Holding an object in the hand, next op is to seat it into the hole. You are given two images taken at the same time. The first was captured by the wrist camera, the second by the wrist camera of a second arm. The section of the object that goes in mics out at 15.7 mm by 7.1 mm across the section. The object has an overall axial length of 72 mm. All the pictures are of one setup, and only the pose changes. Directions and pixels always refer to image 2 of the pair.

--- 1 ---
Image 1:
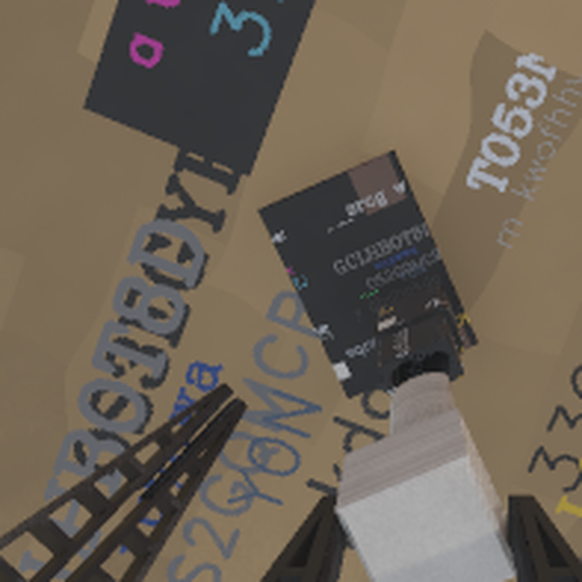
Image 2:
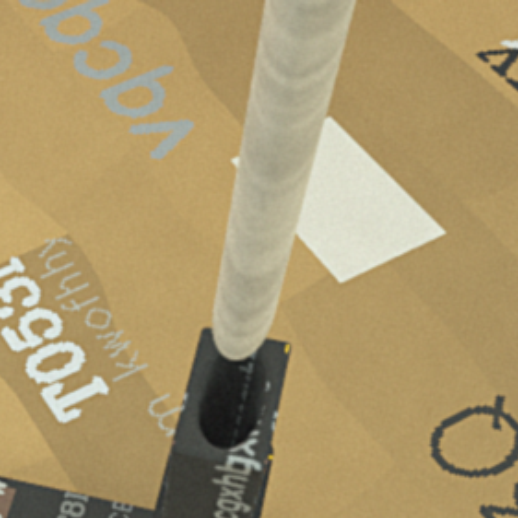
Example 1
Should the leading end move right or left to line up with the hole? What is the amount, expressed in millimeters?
right, 1 mm

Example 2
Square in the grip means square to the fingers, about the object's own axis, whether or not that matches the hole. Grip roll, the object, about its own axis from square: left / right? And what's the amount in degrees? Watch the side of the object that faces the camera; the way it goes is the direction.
right, 23°

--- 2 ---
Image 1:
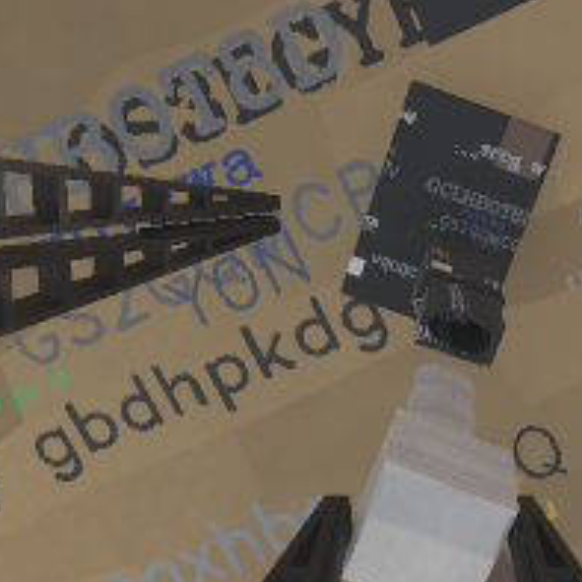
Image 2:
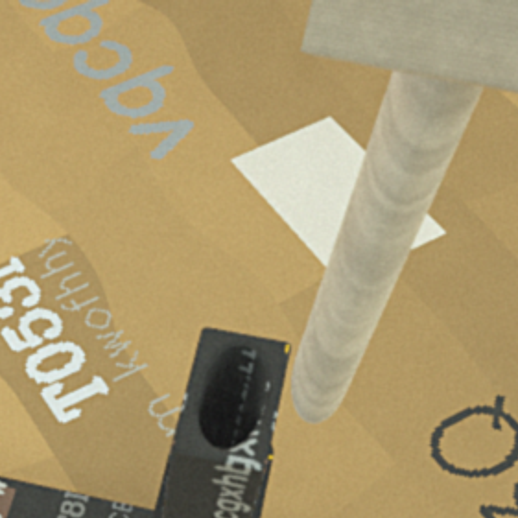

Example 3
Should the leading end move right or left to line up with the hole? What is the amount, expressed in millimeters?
left, 10 mm

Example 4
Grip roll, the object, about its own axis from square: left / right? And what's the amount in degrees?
left, 22°

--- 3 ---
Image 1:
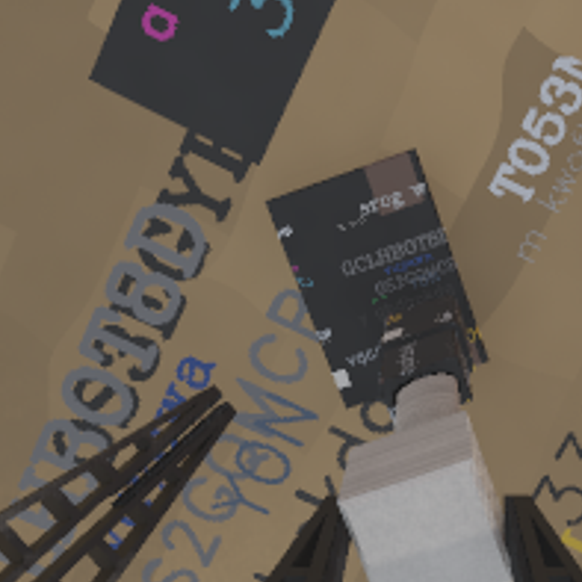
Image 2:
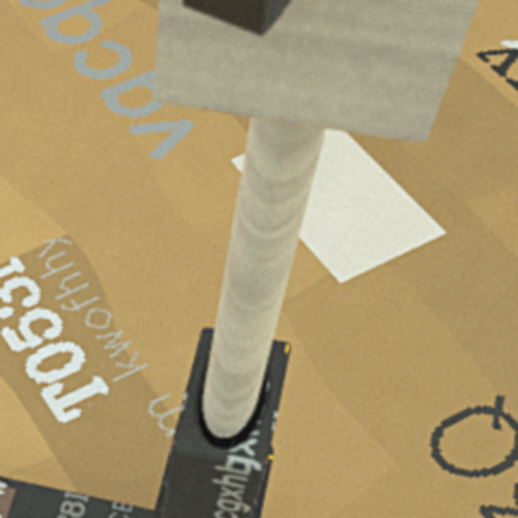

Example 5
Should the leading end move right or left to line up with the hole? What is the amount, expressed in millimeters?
0 mm

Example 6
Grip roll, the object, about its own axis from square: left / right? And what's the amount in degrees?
right, 19°

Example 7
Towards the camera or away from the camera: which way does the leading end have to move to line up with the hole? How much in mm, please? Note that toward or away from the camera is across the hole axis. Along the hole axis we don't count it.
towards, 1 mm

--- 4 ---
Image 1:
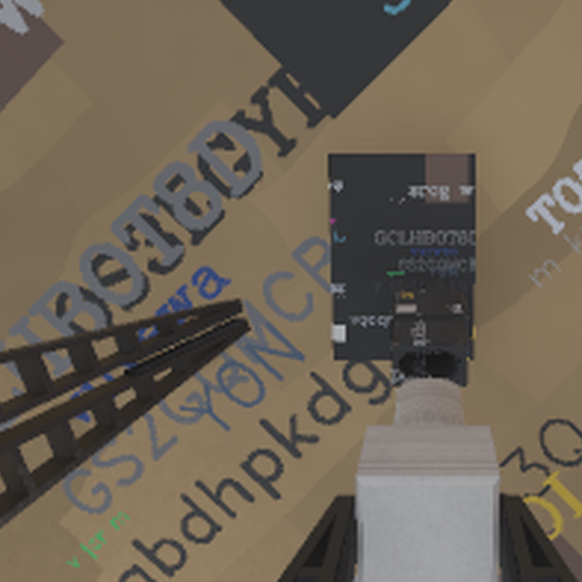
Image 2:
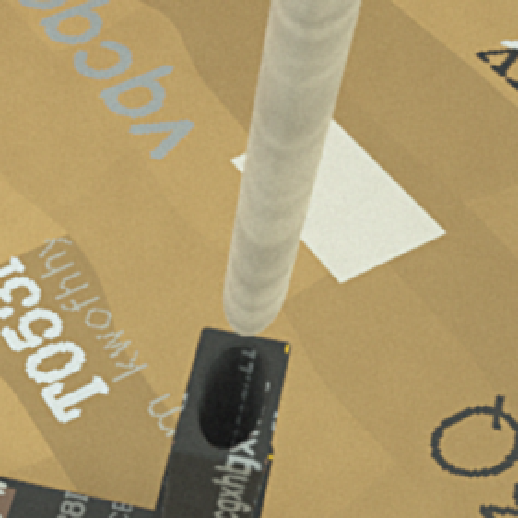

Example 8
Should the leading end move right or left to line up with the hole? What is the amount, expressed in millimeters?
0 mm

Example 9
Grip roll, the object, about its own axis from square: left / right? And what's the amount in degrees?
0°

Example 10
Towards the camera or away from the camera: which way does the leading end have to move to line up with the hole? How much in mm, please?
0 mm

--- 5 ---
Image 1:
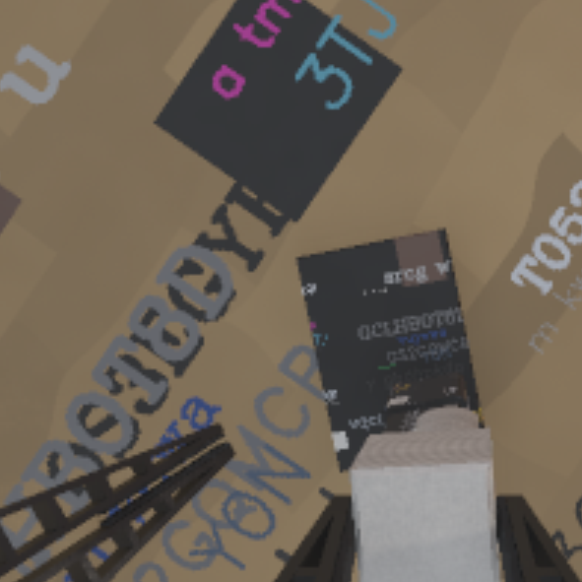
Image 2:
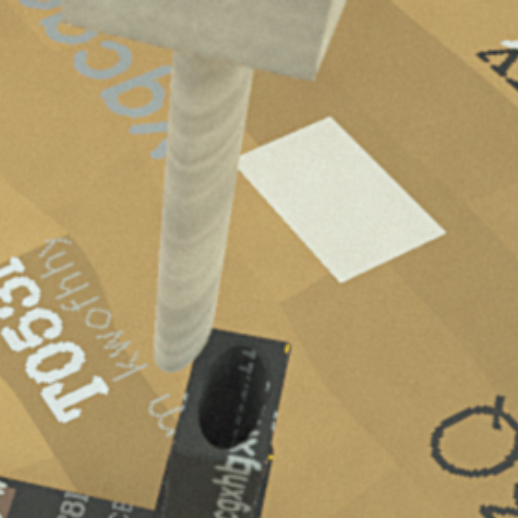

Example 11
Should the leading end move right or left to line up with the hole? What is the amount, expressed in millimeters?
right, 8 mm

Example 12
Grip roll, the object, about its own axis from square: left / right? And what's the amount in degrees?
right, 4°

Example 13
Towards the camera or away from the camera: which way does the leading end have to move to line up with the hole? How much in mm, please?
towards, 8 mm

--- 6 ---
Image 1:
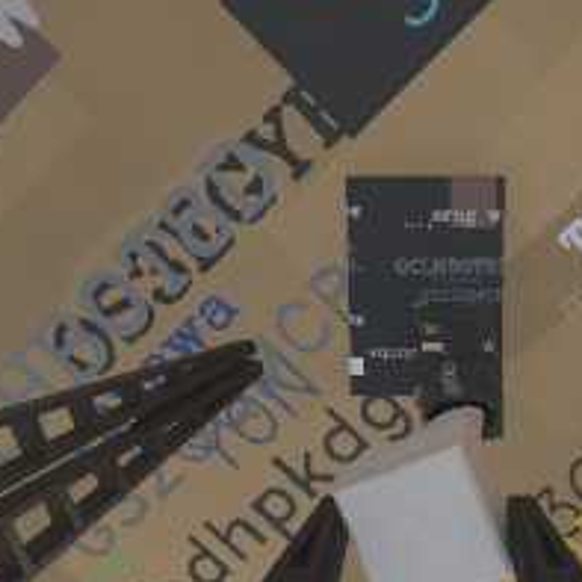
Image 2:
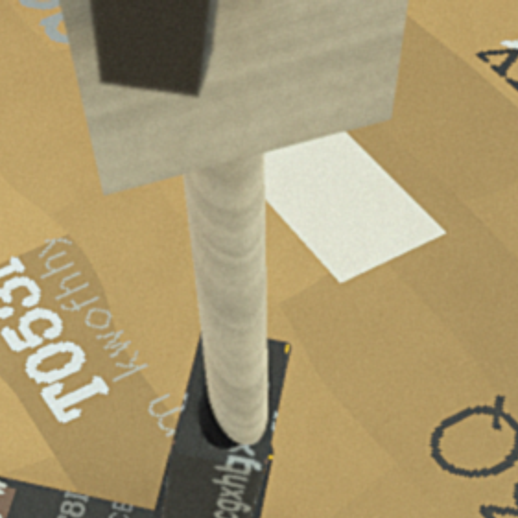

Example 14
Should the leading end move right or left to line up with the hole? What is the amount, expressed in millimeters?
0 mm

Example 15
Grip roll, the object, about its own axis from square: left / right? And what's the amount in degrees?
right, 23°

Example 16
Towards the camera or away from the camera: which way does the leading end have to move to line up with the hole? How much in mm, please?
away, 2 mm
